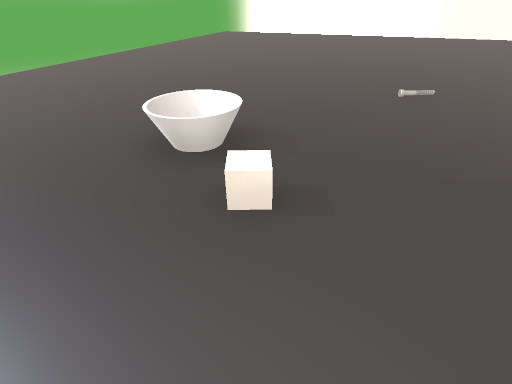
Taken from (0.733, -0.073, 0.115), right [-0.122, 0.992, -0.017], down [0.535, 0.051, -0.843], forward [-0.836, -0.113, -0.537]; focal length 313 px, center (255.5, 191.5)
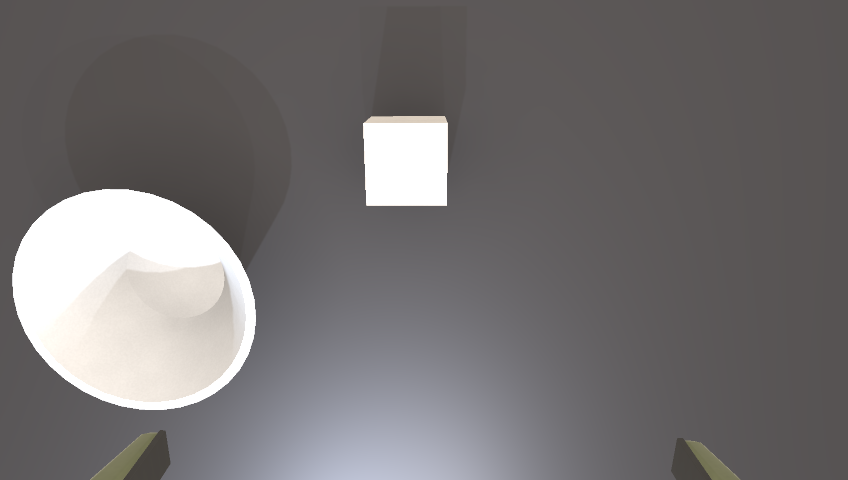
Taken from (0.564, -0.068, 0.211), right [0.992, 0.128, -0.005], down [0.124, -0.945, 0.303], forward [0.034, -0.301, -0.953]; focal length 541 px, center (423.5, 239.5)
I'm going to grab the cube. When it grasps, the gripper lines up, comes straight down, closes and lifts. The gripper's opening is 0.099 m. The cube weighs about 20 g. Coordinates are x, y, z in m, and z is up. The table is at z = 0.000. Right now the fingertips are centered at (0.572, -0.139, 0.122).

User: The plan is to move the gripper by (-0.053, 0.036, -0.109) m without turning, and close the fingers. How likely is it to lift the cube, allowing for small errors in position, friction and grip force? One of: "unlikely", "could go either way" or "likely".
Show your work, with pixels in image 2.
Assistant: Open fingertips: (157, 148) and (428, 152)
Their height above the table: 0.013 m
Way in: a finger hits the cube at (431, 147).
Answer: unlikely
